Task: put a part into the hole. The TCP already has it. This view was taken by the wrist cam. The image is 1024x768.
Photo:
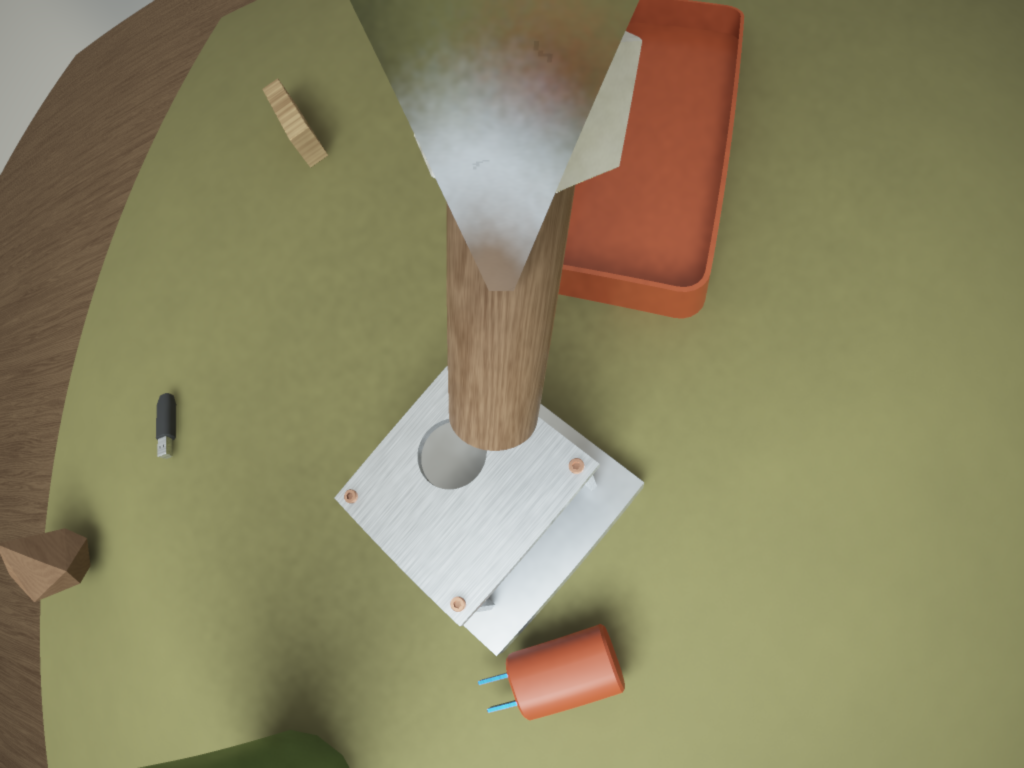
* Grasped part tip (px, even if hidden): x=493, y=419
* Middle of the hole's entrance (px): x=451, y=453
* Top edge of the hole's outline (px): x=452, y=418
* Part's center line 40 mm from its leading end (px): x=500, y=315
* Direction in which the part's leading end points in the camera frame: [-0.07, 0.67, 0.74]
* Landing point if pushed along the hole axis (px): x=516, y=446
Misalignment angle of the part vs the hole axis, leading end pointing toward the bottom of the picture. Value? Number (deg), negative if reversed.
22.0
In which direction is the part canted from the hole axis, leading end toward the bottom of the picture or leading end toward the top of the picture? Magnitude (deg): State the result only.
Down, 22.0 degrees
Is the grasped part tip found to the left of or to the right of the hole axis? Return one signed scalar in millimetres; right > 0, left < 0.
24.0
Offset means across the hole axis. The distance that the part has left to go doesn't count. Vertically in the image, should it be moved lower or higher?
Lower
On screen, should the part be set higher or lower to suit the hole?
lower
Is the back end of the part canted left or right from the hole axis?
Right
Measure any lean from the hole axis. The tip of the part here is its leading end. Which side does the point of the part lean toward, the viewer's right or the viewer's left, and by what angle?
The viewer's left, 15.6°
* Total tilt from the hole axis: 27.5 degrees
